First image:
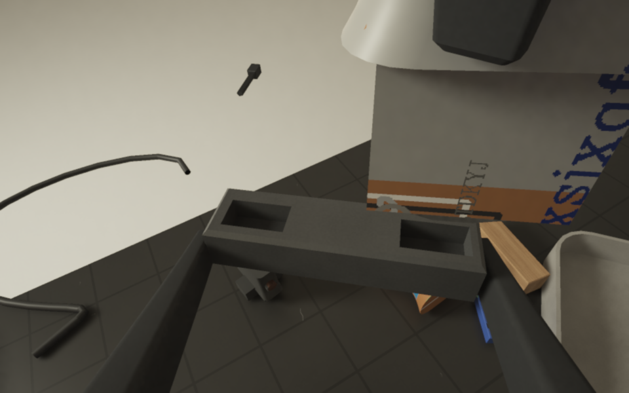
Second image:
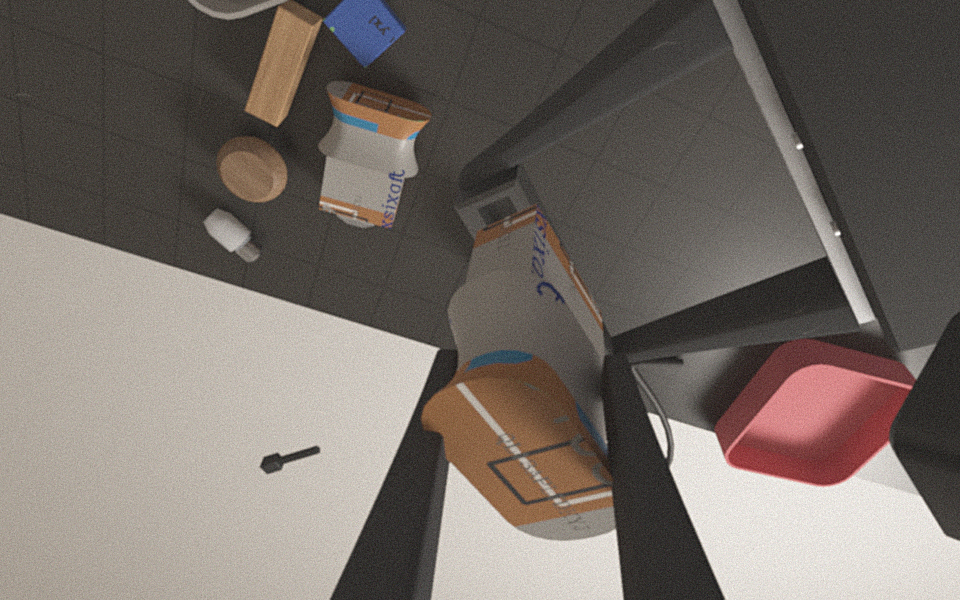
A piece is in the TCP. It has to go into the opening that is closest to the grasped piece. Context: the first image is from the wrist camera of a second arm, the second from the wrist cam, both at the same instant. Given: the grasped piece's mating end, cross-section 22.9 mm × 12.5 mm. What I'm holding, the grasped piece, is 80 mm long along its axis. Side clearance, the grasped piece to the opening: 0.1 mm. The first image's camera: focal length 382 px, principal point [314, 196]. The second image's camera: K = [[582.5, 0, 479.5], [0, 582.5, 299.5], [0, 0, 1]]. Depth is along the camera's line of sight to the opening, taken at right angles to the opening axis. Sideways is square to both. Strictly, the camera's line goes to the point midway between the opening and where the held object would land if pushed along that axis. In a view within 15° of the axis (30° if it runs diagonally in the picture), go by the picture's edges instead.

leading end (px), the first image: [451, 214]
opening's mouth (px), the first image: [435, 236]
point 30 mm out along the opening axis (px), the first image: [453, 167]
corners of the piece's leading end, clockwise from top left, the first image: [431, 205], [469, 208], [472, 223], [432, 220]
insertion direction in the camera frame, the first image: [0.04, 0.73, 0.69]
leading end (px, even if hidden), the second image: [542, 256]
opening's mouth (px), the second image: [507, 228]
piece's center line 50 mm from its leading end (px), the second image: [536, 368]
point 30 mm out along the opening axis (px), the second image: [499, 277]
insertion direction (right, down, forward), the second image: [0.11, -0.62, 0.77]
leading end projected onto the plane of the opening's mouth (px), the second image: [544, 214]
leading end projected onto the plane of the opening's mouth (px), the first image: [434, 272]
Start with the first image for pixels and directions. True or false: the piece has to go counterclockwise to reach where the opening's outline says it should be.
False.
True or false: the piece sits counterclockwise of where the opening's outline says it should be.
True.
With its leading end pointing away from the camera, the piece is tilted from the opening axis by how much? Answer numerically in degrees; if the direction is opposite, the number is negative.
0
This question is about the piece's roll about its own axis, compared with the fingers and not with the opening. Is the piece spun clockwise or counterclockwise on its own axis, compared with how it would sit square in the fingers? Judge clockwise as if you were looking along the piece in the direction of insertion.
counterclockwise
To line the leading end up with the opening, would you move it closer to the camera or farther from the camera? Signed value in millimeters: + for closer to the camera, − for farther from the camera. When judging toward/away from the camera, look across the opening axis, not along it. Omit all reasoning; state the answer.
-14.4
